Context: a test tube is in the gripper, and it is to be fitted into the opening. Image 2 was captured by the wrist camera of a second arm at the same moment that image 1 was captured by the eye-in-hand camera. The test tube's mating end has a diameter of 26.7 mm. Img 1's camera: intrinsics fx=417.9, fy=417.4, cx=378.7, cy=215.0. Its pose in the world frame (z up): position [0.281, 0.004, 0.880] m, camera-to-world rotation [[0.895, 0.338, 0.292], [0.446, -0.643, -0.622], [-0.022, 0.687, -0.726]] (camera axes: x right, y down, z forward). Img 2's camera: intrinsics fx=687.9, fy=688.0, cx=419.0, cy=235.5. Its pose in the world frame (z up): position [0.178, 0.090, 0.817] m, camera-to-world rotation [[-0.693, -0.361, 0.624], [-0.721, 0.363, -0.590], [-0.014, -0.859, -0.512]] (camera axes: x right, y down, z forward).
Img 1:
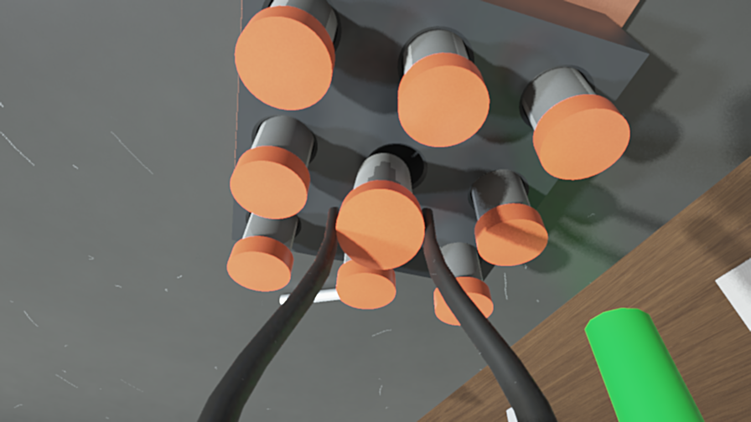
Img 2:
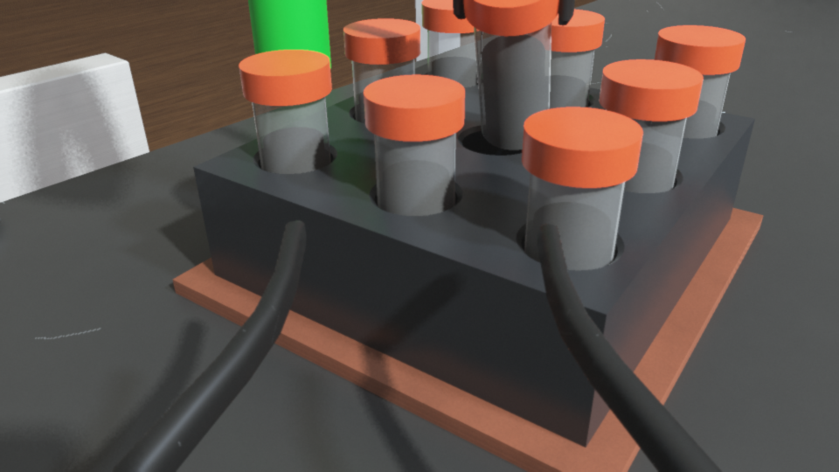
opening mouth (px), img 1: (396, 169)
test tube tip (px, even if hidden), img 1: (383, 178)
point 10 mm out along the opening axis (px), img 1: (396, 181)
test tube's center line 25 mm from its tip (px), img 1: (382, 194)
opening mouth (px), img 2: (497, 139)
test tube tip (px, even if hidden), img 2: (515, 128)
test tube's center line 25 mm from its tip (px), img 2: (513, 78)
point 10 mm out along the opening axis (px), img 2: (498, 115)
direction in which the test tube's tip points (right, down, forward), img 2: [0.13, 0.62, 0.78]
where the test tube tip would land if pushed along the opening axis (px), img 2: (514, 138)
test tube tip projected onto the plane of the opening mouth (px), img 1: (383, 173)
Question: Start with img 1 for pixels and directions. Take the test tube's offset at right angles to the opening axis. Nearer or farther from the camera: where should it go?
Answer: nearer
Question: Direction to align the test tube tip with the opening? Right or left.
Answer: right
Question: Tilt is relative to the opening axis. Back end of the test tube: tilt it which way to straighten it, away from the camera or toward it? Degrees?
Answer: Away from the camera, 22°
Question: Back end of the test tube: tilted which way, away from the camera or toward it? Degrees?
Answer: Toward the camera, 22°
